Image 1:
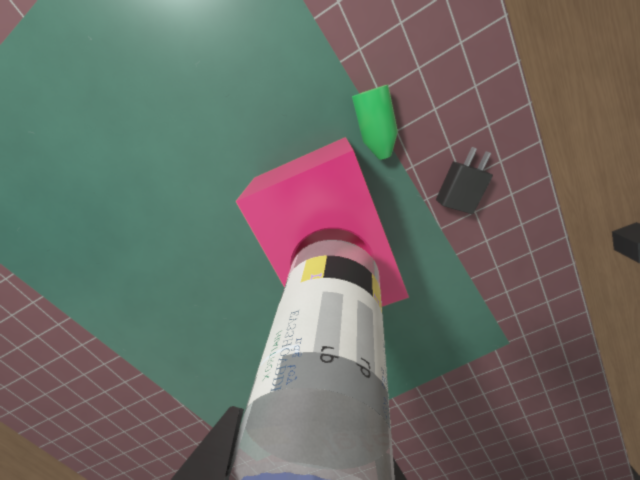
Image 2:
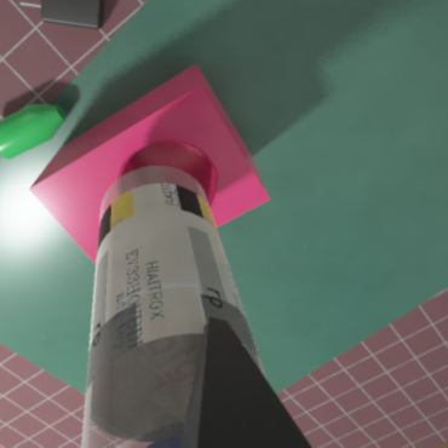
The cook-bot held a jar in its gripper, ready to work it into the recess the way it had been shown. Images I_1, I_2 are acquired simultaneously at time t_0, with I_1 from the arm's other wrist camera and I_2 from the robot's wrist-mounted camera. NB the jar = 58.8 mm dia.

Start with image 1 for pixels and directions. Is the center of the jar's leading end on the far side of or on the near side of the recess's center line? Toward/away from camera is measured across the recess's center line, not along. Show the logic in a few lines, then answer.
Image 1: leading end at (334, 275), recess at (332, 266)
Image 2: leading end at (154, 209), recess at (168, 187)
Let g be the gap along the axis, d the offset away from image 1's camera, and s the offset to the right in image 1
s ≈ 1.0 mm
In image 1 it looks 6.2 mm out along the axis: 0.49 g + 0.87 d = 6.2
In image 2 it looks 12.8 mm out along the axis: 0.47 g - 0.26 d - 0.84 s = 12.8
Solving: g = 25.1 mm, d = -7.0 mm
Answer: near side
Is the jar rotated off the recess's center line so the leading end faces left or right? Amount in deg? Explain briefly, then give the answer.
Leading end at (334, 275)
50 mm back along its center line: (327, 333)
If it were straight, that would be at (338, 325)
The difference has a component of 11.3 px left
At about 1.89 px/mm, that's 11.3 / 1.89 = 6.0 mm
Its tail end leans asin(6.0 / 50) = 7° that way, so its leading end points right
Answer: right, 7°
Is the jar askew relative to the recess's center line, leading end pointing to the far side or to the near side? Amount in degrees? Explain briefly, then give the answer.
If it were straight, the jar would be seen about 31° from end-on
It's seen about 38° from end-on
Its tail end leans 38 - 31 = 7° to the far side, so its leading end points to the near side
Answer: near side, 7°
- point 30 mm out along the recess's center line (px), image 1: (334, 288)
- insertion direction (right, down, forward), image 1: [0.00, -0.42, 0.91]
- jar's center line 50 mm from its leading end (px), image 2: (163, 276)
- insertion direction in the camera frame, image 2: [-0.03, -0.40, 0.92]
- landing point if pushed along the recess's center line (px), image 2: (157, 188)
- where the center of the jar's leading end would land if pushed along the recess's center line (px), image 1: (333, 258)
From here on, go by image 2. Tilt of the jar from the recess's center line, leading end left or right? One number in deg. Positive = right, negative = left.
-8
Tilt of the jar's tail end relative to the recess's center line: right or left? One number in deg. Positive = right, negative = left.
8
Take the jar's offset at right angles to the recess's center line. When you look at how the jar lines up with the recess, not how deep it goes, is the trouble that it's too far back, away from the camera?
Yes
